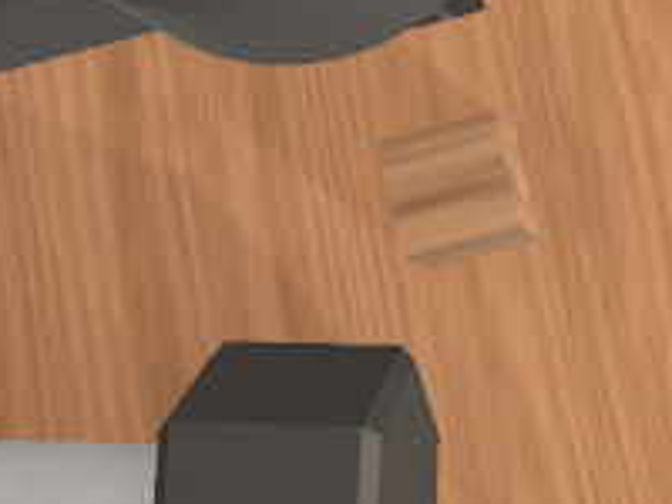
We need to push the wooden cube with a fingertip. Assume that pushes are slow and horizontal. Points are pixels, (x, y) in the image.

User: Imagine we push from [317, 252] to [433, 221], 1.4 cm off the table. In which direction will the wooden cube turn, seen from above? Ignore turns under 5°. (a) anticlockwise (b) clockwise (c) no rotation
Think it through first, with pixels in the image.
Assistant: In the image, it goes mostly right.
The center of mass is at [460, 192].
The push's line passes below the center of mass.
Pushing right, below the center of mass, turns it counterclockwise.
Answer: a
